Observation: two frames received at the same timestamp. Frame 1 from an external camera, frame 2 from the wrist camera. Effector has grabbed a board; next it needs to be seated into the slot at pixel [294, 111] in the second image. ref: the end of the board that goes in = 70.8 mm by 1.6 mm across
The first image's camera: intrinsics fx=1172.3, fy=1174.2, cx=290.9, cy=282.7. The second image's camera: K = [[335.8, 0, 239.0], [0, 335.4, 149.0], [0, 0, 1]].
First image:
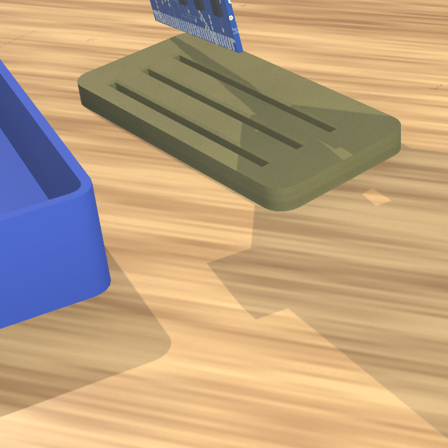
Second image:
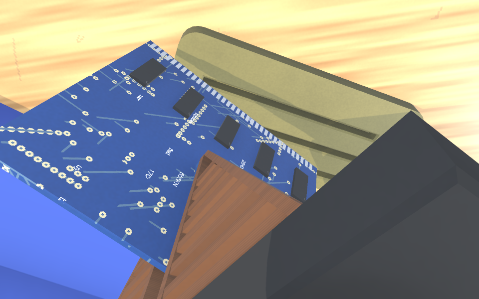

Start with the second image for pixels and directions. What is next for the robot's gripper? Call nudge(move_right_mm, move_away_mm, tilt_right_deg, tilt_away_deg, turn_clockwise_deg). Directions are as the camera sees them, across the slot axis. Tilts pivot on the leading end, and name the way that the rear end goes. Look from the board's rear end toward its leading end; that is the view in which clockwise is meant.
nudge(20.1, 10.5, 12, 6, -15)
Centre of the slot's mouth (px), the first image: (249, 89)
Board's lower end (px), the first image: (195, 35)
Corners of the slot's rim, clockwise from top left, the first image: (172, 56), (179, 53), (336, 126), (328, 130)
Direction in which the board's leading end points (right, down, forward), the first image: [0.22, 0.87, 0.43]
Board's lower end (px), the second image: (236, 108)
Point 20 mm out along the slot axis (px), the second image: (302, 141)
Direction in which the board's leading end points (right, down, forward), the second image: [0.22, -0.52, 0.82]
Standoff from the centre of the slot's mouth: 10.8 mm
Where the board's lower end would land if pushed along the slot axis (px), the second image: (236, 94)
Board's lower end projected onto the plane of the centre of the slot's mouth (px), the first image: (199, 67)
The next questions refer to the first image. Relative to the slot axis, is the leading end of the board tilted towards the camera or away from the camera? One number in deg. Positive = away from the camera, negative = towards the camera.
-11
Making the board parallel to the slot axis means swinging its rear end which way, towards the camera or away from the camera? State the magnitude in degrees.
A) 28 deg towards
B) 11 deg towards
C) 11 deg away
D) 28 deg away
B
